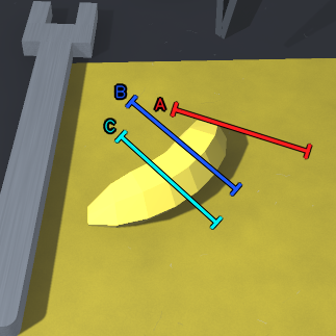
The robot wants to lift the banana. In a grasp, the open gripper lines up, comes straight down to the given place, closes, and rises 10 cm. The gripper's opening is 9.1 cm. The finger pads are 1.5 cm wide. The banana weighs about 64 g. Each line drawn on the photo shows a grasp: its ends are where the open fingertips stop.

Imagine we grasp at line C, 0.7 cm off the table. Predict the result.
It's held firmly, and lifts cleanly.
